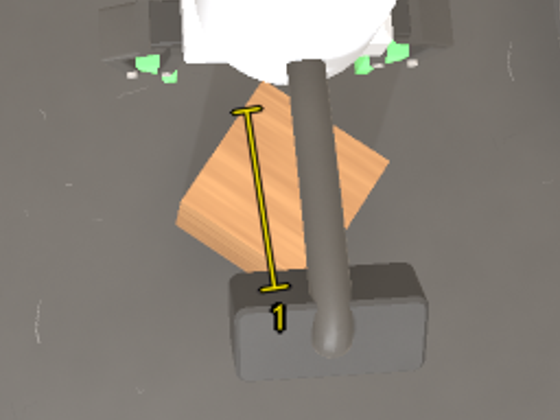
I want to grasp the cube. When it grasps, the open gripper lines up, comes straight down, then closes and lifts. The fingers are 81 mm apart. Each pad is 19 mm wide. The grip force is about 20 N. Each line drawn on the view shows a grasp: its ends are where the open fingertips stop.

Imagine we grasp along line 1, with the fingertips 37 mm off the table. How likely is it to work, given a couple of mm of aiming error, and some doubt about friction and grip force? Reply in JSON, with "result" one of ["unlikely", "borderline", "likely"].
{"result": "unlikely"}
